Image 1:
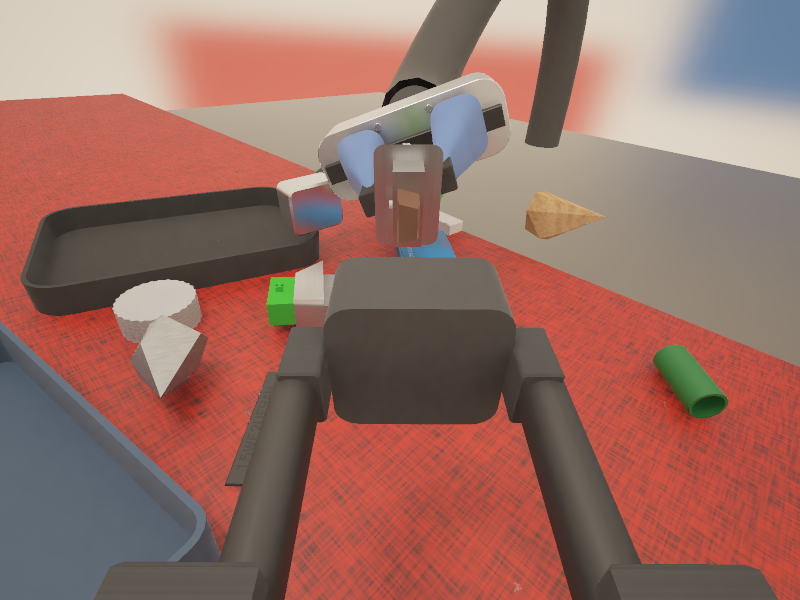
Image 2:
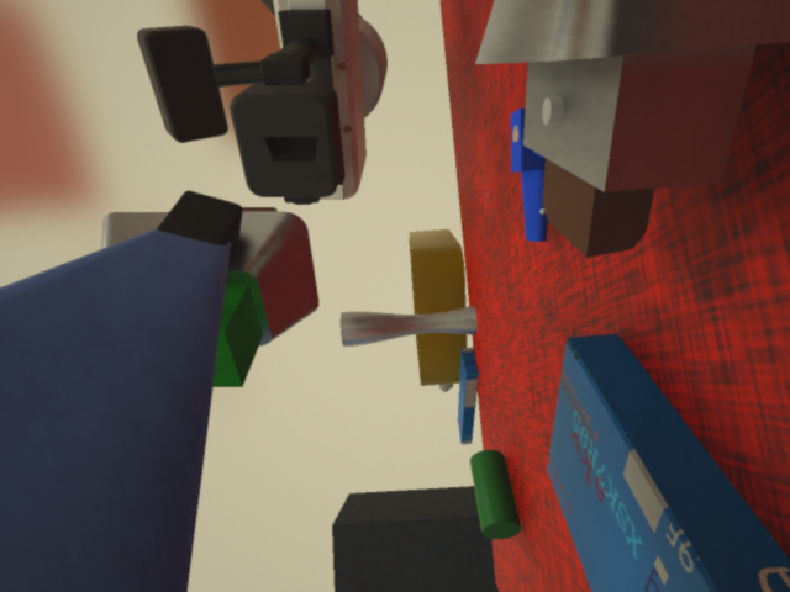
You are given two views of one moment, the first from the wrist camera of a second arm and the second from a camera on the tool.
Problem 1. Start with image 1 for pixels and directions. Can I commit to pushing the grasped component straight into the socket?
Yes. It's lined up and straight, so push it straight in.
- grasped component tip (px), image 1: [408, 224]
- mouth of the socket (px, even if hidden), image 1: [413, 322]
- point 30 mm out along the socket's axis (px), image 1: [410, 266]
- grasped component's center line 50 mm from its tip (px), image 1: [407, 179]
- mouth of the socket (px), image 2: [292, 149]
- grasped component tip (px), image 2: [247, 219]
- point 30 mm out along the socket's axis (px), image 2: [274, 177]
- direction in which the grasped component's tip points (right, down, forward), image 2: [0.03, -0.60, 0.80]
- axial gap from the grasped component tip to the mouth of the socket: 63 mm
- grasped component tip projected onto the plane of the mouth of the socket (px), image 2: [293, 149]
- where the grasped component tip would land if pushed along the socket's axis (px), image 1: [412, 322]
